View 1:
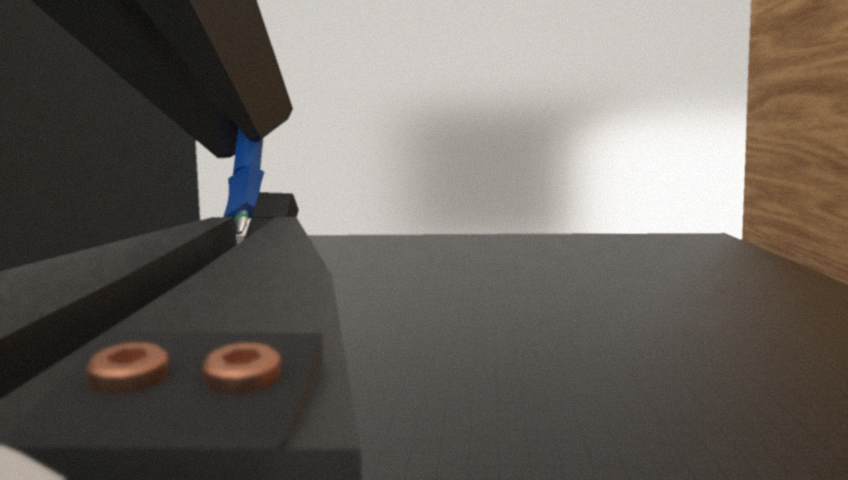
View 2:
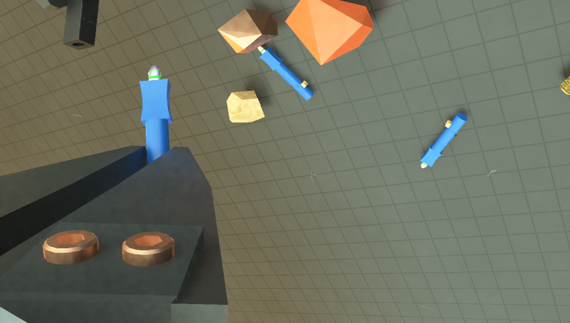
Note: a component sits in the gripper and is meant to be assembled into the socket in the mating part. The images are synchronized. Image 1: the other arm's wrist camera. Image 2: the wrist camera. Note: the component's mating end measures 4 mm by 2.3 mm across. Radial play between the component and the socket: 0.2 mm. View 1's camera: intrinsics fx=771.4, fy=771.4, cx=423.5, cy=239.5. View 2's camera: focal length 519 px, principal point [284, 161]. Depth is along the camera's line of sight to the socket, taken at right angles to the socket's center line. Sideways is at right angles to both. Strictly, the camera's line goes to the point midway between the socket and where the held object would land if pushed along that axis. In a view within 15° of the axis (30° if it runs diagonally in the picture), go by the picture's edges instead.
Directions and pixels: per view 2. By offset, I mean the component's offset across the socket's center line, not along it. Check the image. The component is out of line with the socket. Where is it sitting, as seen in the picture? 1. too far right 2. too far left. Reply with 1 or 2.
1

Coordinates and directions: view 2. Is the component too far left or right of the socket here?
right

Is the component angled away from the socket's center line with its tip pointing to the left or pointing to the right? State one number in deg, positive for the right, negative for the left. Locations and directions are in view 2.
-6

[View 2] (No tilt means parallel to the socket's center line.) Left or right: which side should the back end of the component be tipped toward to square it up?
Left

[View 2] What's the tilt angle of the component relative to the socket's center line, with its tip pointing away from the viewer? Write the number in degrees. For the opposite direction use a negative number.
9

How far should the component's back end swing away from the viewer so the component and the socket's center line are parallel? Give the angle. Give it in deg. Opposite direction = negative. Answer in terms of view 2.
9

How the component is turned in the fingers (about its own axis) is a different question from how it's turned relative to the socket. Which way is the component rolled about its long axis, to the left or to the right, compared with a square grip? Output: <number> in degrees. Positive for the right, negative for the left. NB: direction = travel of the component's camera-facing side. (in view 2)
0

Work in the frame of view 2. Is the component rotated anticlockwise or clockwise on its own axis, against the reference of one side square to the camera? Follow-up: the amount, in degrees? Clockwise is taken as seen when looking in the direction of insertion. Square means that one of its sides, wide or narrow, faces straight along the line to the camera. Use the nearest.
Unclear from this view: somewhere between 2 deg clockwise and 33 deg anticlockwise. A closer look or another angle would help.

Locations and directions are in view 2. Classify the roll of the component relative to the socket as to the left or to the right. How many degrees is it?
Right, 33 deg

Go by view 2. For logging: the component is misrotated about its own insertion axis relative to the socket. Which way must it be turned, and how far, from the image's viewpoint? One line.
counterclockwise 33 degrees
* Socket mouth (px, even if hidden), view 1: [279, 201]
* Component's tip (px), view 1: [239, 233]
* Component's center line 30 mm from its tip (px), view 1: [250, 141]
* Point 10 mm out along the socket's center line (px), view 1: [290, 166]
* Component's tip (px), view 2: [154, 66]
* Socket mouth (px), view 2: [78, 44]
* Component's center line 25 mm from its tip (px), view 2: [157, 143]
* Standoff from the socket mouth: 3.6 mm
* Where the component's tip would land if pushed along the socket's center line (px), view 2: [155, 55]
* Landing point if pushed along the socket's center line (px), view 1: [235, 245]

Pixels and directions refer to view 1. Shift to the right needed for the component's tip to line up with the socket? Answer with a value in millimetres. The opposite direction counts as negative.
6.1

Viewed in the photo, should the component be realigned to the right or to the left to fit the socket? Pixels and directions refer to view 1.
Right
